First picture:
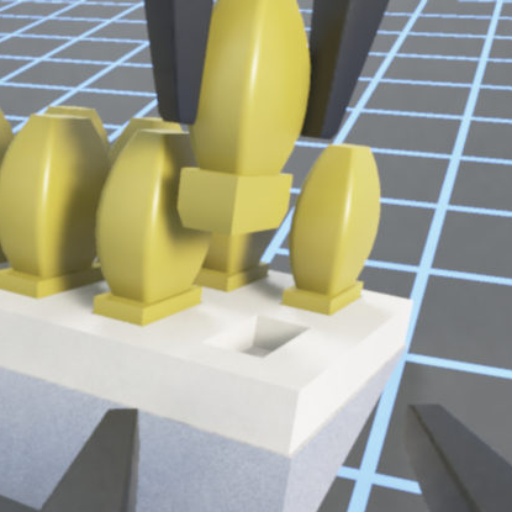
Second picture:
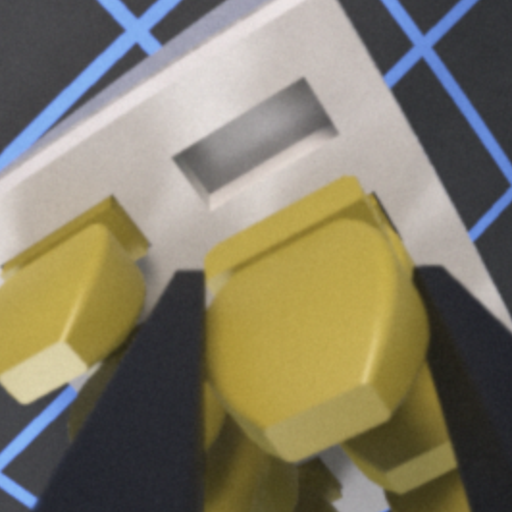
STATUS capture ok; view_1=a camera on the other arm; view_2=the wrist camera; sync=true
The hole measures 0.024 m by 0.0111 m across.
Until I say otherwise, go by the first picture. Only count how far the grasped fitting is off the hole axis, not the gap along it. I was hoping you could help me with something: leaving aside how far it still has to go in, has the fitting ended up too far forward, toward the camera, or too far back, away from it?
back
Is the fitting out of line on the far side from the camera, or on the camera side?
On the far side from the camera, 2.4 mm.
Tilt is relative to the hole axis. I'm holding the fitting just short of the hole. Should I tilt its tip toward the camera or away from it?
Away from the camera.
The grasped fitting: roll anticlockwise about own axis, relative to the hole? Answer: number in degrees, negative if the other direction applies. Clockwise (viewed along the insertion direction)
-1
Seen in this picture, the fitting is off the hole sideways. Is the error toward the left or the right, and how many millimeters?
Toward the left, 7.2 mm
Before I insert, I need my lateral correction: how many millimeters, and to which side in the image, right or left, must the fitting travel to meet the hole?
7.2 mm, right
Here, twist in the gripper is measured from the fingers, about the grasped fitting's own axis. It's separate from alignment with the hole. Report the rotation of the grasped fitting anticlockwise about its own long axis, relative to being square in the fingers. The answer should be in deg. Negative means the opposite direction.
+31
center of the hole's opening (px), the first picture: (259, 334)
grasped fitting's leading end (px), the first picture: (233, 227)
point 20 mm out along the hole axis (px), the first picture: (276, 221)
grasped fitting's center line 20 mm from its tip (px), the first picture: (248, 105)
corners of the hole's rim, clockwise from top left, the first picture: (201, 342), (257, 314), (311, 327), (262, 358)
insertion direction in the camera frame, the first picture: [-0.11, 0.94, 0.33]
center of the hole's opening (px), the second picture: (255, 145)
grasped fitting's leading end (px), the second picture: (294, 234)
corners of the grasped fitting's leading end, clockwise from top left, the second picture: (216, 243), (343, 175), (372, 224), (248, 289)
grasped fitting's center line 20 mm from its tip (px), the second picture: (309, 318)
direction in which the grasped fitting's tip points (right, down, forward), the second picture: [0.00, -0.48, 0.88]
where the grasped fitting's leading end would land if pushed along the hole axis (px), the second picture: (282, 182)
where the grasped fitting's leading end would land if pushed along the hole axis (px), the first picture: (220, 325)
